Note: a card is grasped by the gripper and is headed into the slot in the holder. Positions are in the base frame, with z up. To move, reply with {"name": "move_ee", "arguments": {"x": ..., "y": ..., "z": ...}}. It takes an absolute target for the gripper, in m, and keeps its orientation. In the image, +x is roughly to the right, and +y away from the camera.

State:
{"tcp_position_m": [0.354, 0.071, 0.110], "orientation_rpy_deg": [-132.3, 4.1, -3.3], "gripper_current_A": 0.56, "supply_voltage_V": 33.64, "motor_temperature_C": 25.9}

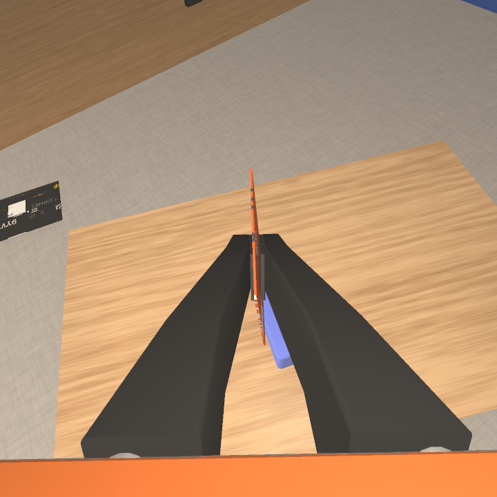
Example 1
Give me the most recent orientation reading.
[-132.3, 4.1, -3.3]
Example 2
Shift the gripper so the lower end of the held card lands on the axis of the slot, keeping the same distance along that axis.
{"name": "move_ee", "arguments": {"x": 0.358, "y": 0.077, "z": 0.110}}
